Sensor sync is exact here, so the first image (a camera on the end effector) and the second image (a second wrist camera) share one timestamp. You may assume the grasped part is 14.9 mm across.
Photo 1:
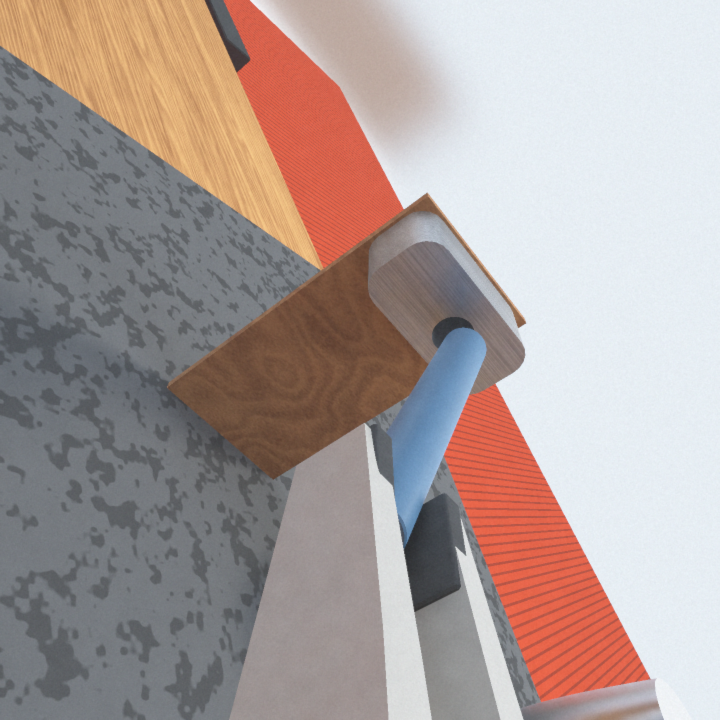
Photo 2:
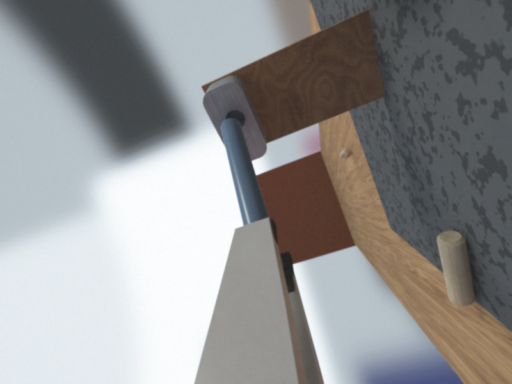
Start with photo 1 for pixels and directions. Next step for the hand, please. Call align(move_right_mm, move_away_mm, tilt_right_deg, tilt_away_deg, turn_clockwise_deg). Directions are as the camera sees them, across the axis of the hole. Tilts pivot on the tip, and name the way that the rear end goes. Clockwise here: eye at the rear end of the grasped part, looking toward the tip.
align(-2.9, 1.2, 13, 17, 0)
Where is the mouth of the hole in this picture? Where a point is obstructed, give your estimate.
(453,335)
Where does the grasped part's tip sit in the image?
(464,348)
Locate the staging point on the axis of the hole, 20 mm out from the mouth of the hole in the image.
(458,366)
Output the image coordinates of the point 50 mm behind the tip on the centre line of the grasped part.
(435,404)
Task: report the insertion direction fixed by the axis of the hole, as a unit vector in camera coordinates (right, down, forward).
[0.02, -0.55, 0.84]
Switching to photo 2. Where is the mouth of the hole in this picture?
(235,119)
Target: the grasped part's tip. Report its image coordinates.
(230,126)
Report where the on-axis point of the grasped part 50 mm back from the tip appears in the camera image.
(243,174)
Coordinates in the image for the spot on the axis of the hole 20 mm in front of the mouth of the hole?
(233,129)
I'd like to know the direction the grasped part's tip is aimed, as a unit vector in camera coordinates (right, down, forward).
[-0.22, -0.75, 0.63]
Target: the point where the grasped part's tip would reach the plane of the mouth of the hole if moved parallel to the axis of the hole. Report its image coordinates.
(231,121)
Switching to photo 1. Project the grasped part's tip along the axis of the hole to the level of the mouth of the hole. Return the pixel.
(460,331)
